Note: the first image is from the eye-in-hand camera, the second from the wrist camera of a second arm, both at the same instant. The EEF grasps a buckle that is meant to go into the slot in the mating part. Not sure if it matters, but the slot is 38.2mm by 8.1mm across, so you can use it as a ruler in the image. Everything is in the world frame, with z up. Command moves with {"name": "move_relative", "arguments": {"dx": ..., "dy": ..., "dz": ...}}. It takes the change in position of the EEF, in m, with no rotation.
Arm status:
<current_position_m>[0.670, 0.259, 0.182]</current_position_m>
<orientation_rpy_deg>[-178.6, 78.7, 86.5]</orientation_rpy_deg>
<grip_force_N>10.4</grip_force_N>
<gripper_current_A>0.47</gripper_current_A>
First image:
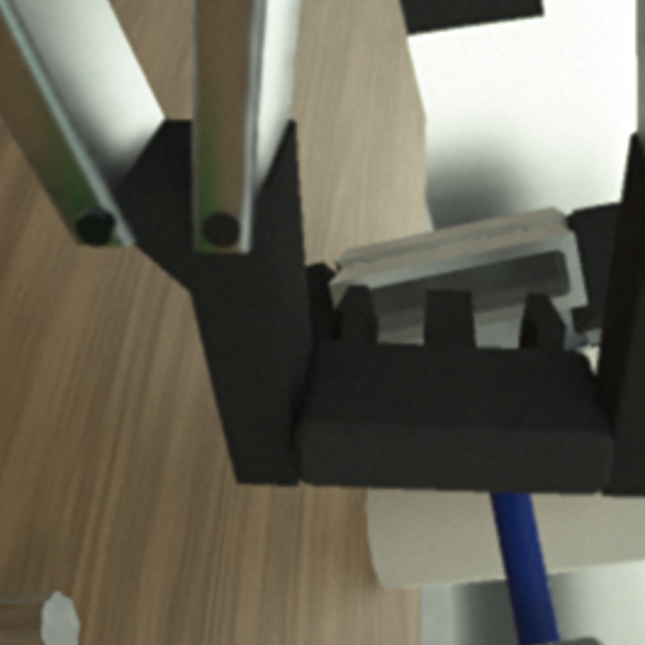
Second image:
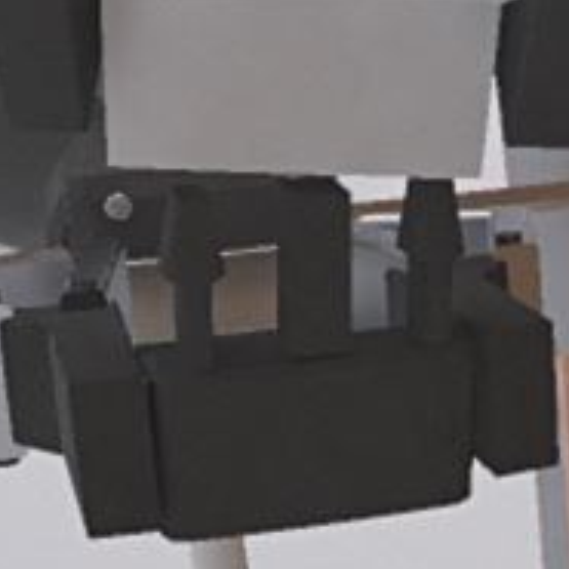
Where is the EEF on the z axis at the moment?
0.182 m
